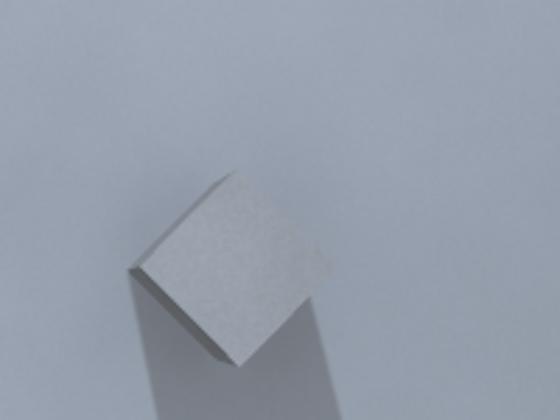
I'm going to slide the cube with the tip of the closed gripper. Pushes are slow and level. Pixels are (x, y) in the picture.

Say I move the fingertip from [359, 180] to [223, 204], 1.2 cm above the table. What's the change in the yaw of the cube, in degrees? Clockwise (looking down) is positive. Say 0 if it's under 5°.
-22
